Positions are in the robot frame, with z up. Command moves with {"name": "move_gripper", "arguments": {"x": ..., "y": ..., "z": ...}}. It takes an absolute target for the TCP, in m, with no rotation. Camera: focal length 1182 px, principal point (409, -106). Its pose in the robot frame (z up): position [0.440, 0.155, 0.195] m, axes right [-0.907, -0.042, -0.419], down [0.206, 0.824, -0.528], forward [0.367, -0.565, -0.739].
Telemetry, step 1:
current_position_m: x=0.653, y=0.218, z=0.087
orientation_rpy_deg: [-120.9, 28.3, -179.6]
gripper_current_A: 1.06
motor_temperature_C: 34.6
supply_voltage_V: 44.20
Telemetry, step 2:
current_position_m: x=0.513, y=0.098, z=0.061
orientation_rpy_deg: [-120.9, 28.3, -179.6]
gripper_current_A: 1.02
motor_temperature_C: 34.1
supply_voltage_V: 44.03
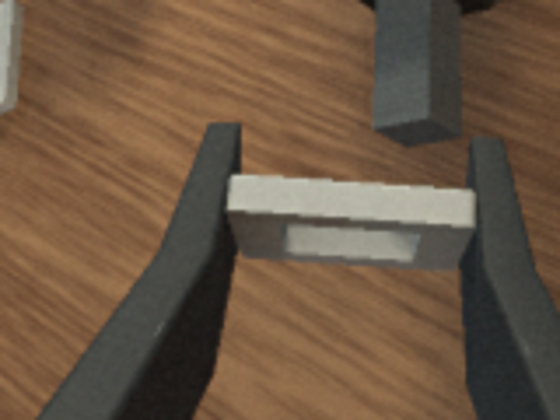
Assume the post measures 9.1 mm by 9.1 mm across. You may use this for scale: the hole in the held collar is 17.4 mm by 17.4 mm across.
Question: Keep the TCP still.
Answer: {"name": "move_gripper", "arguments": {"x": 0.513, "y": 0.098, "z": 0.061}}

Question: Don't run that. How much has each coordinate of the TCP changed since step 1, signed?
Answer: x=-0.140, y=-0.120, z=-0.026
